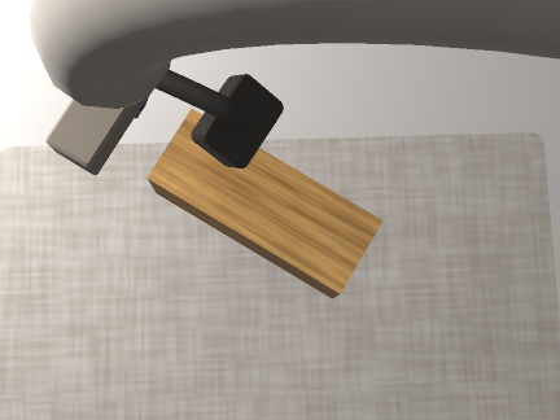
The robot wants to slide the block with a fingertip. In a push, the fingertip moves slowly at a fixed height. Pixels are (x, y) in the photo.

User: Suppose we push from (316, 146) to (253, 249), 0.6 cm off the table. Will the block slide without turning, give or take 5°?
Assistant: No.
